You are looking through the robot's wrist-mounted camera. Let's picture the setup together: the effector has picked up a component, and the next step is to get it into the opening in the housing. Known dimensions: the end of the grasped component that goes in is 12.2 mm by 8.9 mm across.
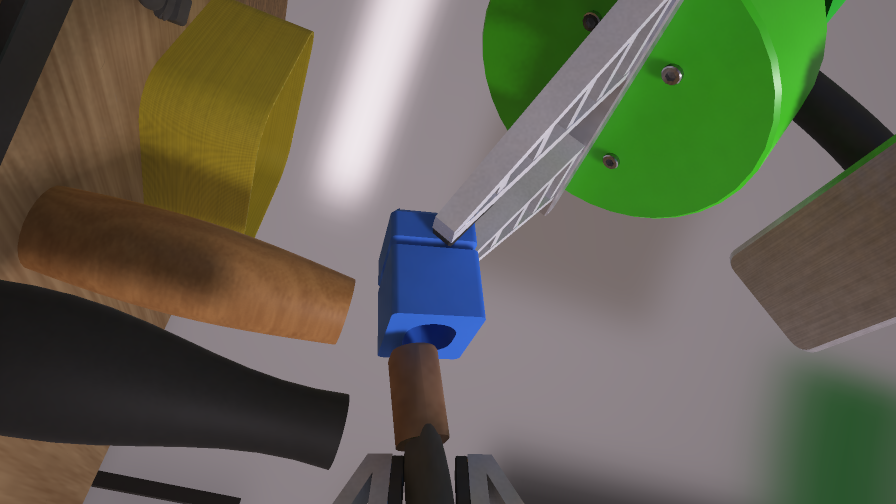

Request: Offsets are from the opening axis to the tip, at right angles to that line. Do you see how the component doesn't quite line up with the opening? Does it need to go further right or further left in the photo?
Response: It needs to go further right.
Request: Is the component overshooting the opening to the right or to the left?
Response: left
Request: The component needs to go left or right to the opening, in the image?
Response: Right
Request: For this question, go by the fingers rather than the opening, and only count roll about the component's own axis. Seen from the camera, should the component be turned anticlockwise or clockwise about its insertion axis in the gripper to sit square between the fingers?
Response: Anticlockwise
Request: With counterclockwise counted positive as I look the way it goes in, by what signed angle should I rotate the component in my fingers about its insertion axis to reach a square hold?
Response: 12°
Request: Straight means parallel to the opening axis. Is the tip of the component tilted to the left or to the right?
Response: The tip is tilted to the left.
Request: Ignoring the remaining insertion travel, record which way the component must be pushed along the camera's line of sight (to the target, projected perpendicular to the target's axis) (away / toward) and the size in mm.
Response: Toward, 1 mm
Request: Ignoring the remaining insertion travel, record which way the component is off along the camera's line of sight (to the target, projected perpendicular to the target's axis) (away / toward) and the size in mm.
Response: Away, 1 mm
